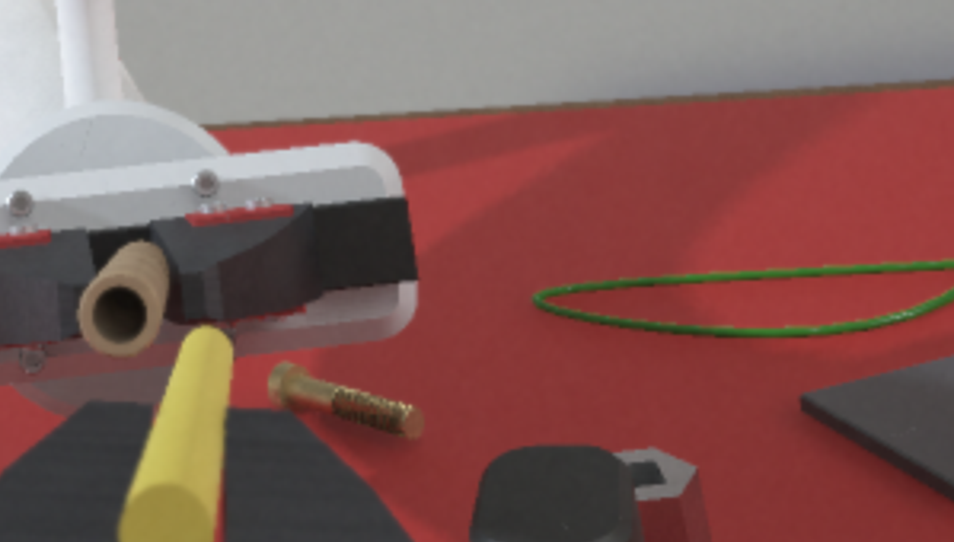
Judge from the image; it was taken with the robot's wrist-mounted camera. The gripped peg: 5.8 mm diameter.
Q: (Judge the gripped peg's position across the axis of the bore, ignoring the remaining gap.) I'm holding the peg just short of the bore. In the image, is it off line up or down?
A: down

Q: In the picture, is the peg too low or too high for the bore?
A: It's too low in the picture.

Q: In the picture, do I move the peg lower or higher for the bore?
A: Move it higher in the picture.

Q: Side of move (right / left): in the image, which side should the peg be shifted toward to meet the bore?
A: Left

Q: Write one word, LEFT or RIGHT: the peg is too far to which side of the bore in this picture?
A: RIGHT

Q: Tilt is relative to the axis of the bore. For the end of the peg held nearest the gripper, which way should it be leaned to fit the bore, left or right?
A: right
